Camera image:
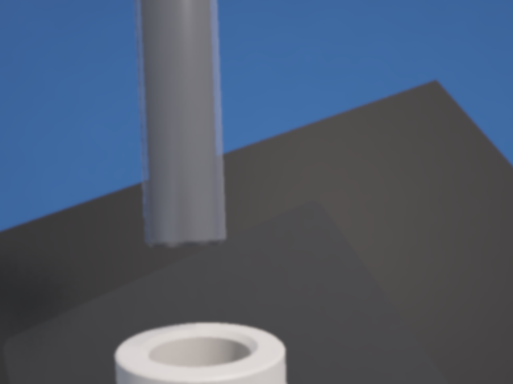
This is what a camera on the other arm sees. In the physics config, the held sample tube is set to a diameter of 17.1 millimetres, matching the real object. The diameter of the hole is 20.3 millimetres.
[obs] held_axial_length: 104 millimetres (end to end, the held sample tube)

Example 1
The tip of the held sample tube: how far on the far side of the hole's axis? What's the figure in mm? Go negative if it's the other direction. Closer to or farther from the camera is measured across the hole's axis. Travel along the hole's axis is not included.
6.7
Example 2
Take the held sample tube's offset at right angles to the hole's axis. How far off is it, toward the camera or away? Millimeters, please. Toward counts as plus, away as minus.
-6.7 mm
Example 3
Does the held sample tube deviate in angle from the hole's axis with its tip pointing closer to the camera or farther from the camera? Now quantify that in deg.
0 deg
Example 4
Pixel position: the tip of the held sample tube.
[185, 244]
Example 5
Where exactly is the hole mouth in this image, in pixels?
[198, 345]
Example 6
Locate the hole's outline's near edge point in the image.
[200, 364]
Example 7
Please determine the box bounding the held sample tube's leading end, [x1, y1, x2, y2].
[149, 242, 221, 247]
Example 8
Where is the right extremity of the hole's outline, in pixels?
[250, 342]
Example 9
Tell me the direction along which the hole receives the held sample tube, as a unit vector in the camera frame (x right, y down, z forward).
[0.05, 1.00, 0.04]
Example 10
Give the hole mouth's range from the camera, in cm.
7.7 cm
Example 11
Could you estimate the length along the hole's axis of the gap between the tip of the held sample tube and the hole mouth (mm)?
19.7
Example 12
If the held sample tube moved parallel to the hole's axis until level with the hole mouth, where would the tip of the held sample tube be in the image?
[190, 335]
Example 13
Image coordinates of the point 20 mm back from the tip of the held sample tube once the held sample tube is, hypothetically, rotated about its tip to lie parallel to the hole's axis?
[181, 150]
